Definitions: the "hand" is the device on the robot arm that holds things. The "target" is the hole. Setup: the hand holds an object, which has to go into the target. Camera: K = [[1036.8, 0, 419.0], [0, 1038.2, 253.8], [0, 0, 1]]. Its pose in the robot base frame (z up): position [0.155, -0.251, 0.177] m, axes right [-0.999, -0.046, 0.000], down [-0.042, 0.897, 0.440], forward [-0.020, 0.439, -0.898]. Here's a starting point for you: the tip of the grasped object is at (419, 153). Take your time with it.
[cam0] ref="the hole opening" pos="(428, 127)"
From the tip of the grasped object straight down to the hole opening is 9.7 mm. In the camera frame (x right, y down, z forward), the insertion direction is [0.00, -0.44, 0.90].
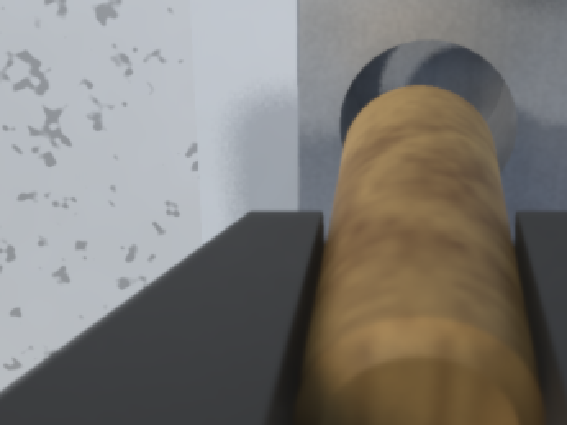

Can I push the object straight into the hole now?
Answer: Yes. It's lined up and straight, so push it straight in.

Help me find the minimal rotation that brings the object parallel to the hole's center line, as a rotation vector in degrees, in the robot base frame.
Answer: [0, 0, 0]

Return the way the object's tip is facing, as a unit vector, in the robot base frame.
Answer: [0.00, 0.00, -1.00]

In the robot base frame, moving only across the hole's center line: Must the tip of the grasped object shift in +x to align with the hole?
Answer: no
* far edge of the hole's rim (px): (429, 209)
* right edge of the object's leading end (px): (478, 152)
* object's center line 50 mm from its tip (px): (419, 372)
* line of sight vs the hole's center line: 19 degrees
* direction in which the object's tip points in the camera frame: [0.00, -0.44, 0.90]
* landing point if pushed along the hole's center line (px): (419, 127)
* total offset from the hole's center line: 1.2 mm
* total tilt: 0 degrees
